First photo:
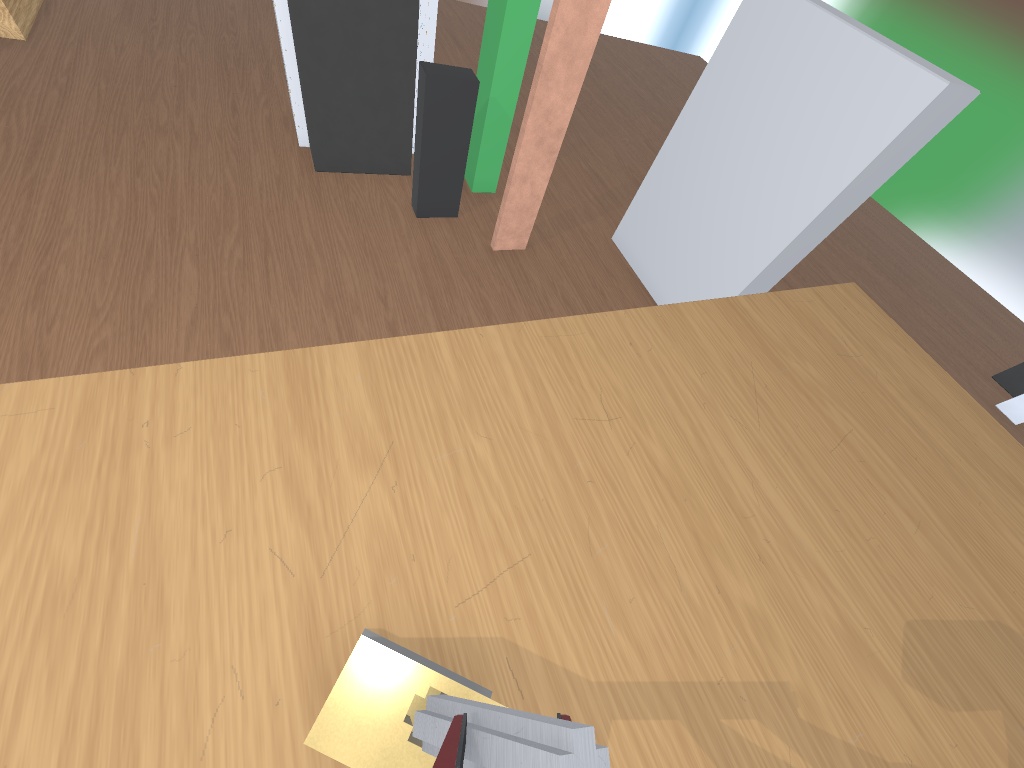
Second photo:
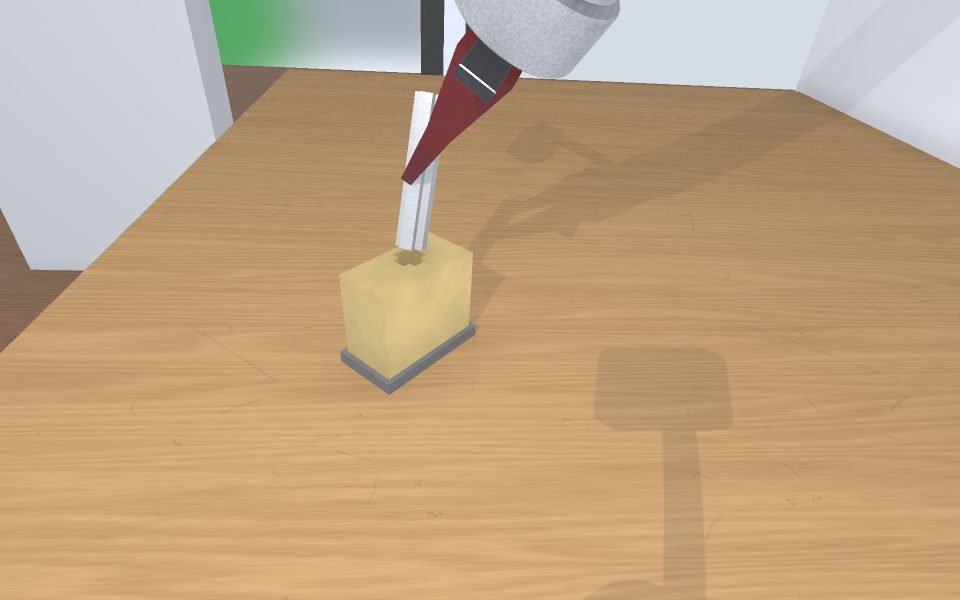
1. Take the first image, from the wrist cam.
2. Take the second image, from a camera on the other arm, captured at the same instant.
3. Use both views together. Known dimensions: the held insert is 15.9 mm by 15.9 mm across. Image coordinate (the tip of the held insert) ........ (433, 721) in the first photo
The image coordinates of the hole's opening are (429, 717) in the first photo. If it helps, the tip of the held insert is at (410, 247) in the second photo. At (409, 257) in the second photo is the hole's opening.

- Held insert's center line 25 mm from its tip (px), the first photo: (465, 732)
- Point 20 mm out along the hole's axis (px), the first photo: (434, 725)
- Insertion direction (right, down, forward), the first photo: [-0.26, 0.54, 0.80]
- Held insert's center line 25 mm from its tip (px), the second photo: (416, 203)
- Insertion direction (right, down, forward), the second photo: [-0.06, 0.82, 0.57]
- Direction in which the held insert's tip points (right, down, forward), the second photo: [-0.17, 0.95, 0.26]
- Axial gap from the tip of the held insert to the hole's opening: 6.4 mm
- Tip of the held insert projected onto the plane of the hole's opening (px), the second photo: (411, 257)
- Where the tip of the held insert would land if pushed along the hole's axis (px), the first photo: (431, 718)
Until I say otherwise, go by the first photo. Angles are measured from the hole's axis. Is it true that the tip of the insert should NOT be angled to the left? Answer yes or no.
yes
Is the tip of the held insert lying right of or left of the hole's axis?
Right
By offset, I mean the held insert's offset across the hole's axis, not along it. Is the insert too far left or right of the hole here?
right
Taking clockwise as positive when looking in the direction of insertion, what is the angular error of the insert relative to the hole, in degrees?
-22°
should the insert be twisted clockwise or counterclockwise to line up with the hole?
clockwise
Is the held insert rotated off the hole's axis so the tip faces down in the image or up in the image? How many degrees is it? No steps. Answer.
1° up
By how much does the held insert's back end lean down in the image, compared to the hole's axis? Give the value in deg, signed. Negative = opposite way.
+1
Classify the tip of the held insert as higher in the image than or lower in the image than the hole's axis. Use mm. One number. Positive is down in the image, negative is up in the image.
+0.4
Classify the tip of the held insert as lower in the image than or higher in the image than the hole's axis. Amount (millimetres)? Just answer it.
0.4 mm lower
